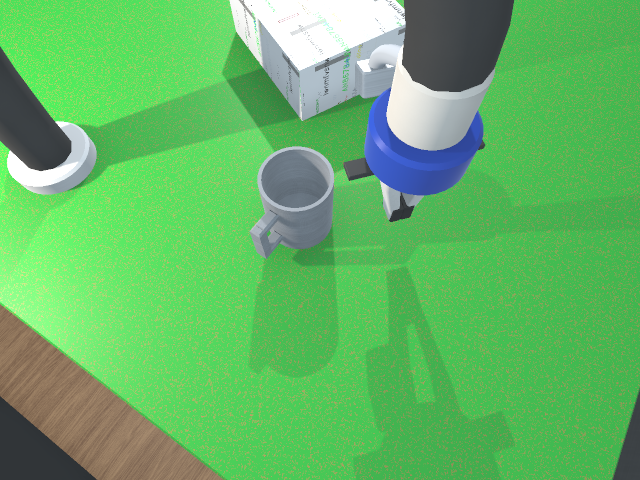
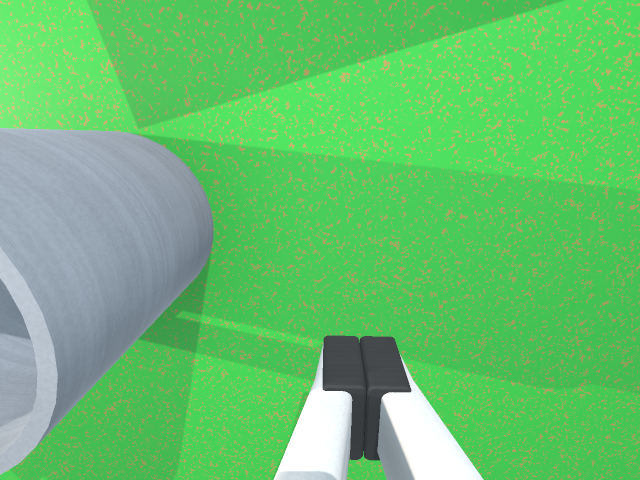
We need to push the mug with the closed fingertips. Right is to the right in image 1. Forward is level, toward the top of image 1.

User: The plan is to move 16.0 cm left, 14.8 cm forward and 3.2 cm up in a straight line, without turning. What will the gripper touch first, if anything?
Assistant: Nothing
